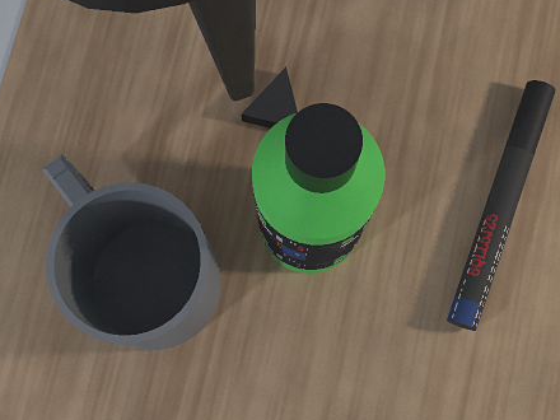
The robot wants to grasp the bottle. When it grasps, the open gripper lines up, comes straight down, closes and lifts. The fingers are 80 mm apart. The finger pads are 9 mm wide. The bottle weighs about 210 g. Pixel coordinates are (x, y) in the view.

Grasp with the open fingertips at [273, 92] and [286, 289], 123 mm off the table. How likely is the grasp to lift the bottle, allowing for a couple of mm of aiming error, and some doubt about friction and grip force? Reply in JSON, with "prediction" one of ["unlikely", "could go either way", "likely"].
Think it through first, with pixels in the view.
Way in: clear.
The fingers overlap it by 32 mm from their tips.
They meet a corner or a slope.
That's too steep for friction to hold.
Answer: {"prediction": "unlikely"}
